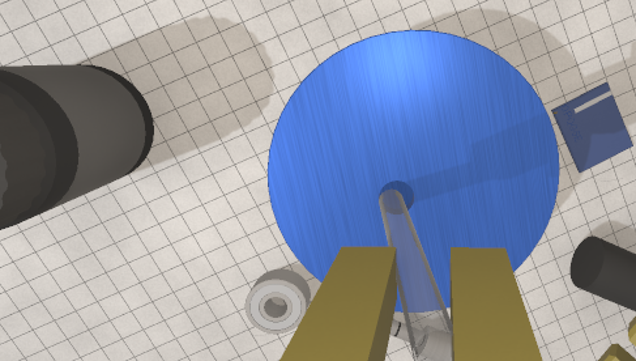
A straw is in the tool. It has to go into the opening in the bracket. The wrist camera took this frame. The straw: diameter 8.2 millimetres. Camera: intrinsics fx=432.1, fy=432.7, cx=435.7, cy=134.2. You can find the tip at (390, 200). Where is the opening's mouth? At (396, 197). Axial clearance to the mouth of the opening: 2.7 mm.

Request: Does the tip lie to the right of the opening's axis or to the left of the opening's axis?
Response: Left

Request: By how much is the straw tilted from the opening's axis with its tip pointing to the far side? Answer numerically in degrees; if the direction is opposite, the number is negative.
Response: 0

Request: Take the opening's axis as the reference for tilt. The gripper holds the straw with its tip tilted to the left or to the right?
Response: The tip is tilted to the left.

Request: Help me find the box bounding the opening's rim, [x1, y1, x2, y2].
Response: [379, 180, 414, 214]

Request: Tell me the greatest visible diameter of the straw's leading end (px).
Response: 24

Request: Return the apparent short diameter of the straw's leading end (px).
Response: 22

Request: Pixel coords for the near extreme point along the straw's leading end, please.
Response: (391, 189)

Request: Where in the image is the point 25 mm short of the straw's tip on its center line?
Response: (399, 230)

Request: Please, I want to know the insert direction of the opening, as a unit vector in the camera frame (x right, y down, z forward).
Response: [-0.09, -0.18, 0.98]

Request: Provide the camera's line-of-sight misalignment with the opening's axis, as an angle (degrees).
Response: 19

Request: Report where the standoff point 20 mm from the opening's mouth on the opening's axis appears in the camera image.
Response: (396, 219)

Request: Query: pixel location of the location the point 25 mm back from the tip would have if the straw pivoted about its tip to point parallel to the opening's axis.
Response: (389, 229)

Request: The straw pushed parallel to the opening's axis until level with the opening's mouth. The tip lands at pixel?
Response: (391, 198)
